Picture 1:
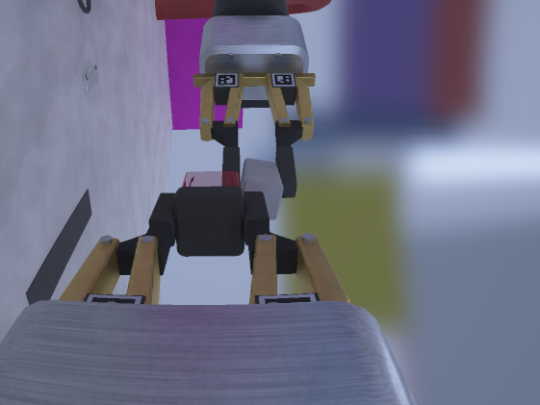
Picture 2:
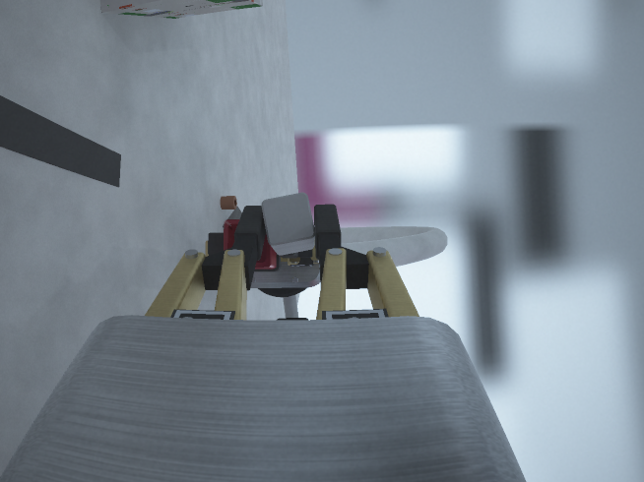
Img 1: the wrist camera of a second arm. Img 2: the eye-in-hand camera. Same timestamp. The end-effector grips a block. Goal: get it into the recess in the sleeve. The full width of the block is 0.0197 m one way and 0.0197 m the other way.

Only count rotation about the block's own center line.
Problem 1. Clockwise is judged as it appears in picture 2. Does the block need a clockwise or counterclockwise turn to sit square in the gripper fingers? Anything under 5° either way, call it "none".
Clockwise
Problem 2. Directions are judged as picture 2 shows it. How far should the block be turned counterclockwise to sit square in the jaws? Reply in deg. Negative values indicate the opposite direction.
-10
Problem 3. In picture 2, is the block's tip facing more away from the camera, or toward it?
Away
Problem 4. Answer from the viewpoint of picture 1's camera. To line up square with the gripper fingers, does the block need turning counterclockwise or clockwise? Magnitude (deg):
Counterclockwise, 10°
